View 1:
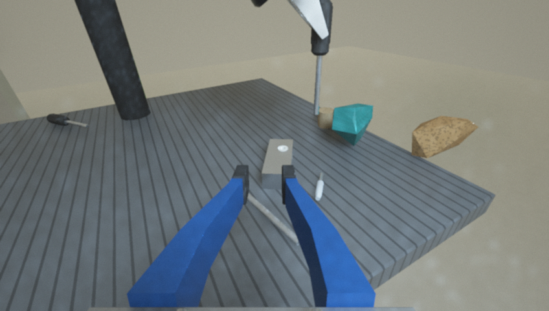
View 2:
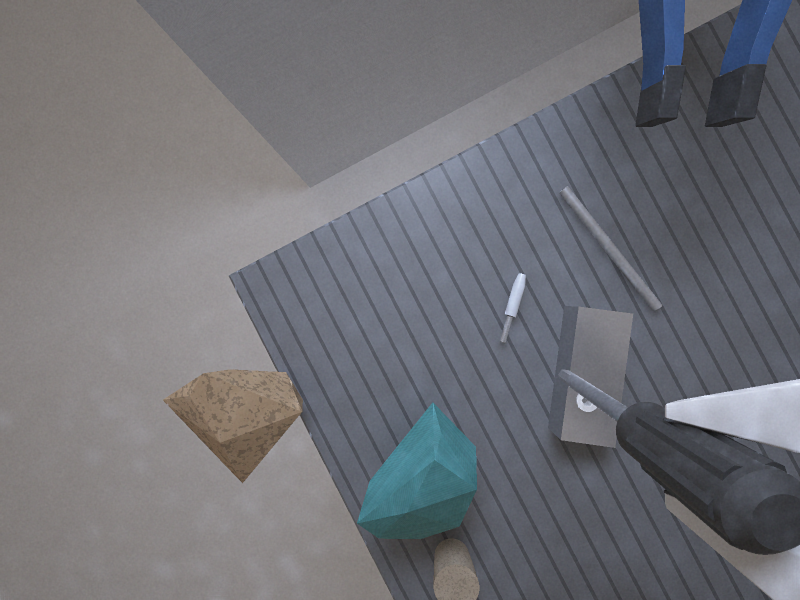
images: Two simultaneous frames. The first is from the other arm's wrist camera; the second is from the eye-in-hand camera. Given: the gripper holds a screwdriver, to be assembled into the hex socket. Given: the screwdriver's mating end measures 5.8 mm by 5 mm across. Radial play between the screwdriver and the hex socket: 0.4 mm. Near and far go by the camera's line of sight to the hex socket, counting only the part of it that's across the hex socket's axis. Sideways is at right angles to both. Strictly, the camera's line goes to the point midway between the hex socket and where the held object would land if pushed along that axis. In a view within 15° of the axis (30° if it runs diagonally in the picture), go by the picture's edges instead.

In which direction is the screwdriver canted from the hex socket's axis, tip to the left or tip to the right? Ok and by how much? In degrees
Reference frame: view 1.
0°

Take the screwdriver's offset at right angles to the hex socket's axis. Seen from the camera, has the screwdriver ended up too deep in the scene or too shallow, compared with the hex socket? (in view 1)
Too shallow

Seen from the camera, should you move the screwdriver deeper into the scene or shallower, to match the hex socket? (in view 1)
Deeper

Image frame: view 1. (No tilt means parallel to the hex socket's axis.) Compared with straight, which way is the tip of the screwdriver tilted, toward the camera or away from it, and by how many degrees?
Toward the camera, 4°

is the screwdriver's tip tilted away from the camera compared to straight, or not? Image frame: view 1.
no

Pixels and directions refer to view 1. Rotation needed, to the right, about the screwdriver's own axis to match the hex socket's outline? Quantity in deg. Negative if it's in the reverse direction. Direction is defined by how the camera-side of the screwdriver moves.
-8
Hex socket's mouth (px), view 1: (282, 147)
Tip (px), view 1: (316, 114)
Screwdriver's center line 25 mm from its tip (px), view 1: (317, 90)
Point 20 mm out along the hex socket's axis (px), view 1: (282, 134)
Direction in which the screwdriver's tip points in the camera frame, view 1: [0.02, 0.88, 0.48]
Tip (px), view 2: (564, 375)
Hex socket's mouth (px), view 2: (588, 401)
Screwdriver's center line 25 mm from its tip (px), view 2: (588, 391)
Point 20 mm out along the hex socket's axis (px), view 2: (604, 410)
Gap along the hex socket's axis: 56 mm
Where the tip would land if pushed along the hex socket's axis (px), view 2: (527, 356)
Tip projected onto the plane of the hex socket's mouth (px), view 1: (313, 157)

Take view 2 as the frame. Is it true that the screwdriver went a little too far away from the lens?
No

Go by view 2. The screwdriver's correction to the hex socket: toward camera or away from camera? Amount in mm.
Away from camera, 43 mm.
